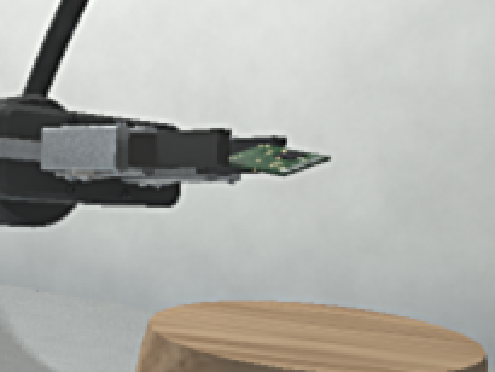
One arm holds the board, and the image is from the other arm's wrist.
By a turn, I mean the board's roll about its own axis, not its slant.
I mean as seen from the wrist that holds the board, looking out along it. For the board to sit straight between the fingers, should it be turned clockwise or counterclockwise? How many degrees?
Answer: Counterclockwise, 19.1 degrees
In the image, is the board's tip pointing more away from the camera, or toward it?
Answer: Toward
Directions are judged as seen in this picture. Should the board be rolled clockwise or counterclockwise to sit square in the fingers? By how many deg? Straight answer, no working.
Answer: Clockwise, 19.1 degrees
